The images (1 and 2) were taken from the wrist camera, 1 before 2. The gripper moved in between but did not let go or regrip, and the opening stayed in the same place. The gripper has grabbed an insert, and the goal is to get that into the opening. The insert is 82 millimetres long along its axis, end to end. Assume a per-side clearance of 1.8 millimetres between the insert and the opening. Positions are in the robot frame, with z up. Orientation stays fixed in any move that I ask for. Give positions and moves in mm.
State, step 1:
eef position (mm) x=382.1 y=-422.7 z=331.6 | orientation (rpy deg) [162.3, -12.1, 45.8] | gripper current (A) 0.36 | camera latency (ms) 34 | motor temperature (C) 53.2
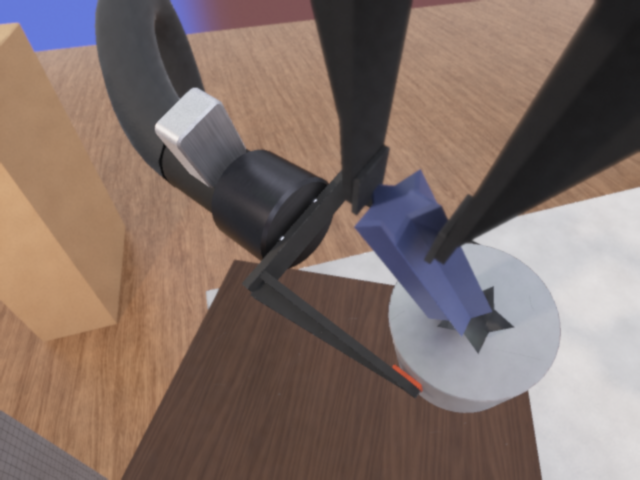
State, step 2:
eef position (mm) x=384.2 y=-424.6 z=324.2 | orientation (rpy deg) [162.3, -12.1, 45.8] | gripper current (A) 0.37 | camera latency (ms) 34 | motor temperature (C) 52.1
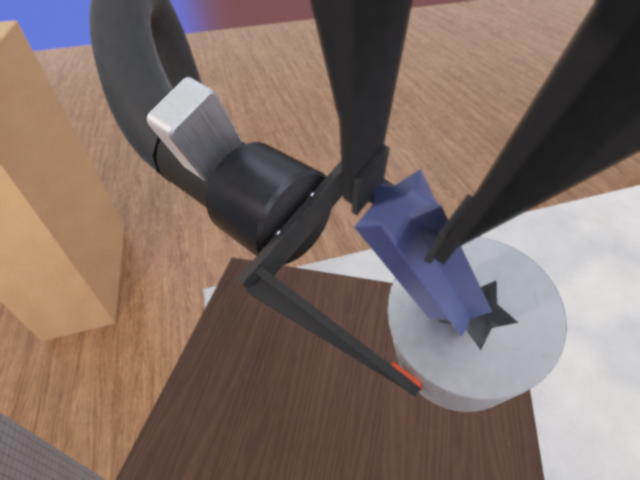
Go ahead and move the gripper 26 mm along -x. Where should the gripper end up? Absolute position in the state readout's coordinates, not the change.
x=358.2 y=-424.6 z=324.2

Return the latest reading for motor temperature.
52.1 C

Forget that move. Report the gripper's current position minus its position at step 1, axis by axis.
x=2.1 y=-1.9 z=-7.4
